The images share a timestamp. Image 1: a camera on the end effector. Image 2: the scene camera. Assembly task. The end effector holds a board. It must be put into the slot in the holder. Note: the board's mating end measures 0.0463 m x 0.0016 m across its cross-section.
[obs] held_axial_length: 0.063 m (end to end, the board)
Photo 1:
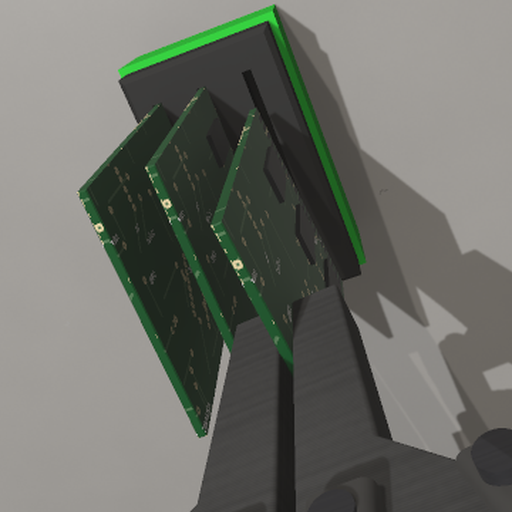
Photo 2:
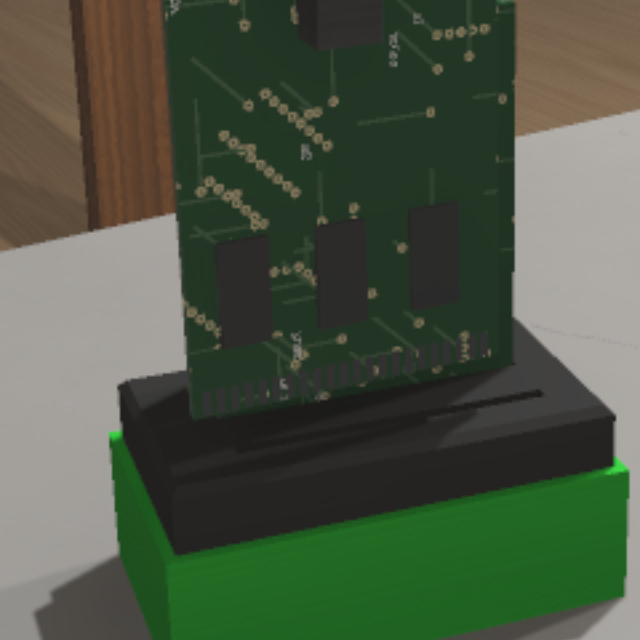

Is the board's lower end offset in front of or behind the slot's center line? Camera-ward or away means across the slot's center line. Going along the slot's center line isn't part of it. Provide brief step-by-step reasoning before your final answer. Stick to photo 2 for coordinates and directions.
Photo 2: leading end at (349,384), slot at (393,420)
Photo 1: leading end at (297,199), slot at (282,163)
Let g be the gap along the axis, d the offset away from photo 2's camera, and s the offset to the right in photo 2
s ≈ -6.1 mm
In photo 2 it looks 5.1 mm out along the axis: 0.88 g + 0.47 d + 0.01 s = 5.1
In photo 1 it looks 3.8 mm across the axis (right is positive): -1.0 d - 0.08 s = 3.8
Solving: g = 7.6 mm, d = -3.3 mm
Answer: in front
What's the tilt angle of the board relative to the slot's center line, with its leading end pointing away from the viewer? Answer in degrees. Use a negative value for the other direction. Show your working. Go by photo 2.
Leading end at (349,384)
30 mm back along its center line: (342,182)
If it were straight, that would be at (343,183)
The difference has a component of 1.4 px away from the viewer
At about 2.55 px/mm, that's 1.4 / 2.55 = 0.5 mm
Its back end leans asin(0.5 / 30) = 1° that way, so its leading end points toward the viewer
Answer: -1
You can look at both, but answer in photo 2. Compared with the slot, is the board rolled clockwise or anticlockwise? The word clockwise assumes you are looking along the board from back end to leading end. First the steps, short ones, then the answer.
Across its leading end, its midline runs from (194,418) to (493,352)
Matched to the slot, that would run from (191,412) to (499,357)
So it's rolled about 5° anticlockwise
Answer: anticlockwise
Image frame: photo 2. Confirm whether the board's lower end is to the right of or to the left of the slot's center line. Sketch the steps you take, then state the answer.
Leading end at (349,384), slot at (393,420)
Gap along the axis ≈ 7.6 mm
Pushed straight in, it lands at (351,432)
Its miss has a component of 42.9 px to the left
Scale that way ≈ 7.0 px/mm
Offset = 42.9 / 7.0 = 6.1 mm
Answer: left
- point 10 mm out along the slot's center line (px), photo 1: (282,177)
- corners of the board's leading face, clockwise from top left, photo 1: (250,111), (257,108), (341,280), (335,282)
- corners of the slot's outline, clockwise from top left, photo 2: (233,446), (539,389), (545,395), (237,453)
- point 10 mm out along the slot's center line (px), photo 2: (392,357)
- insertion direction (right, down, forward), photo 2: [0.02, 0.94, 0.35]
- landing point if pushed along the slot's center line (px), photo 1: (297,187)
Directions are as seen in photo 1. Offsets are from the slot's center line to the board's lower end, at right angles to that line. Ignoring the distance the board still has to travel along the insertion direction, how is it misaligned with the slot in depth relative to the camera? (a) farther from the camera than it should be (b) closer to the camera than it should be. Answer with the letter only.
a
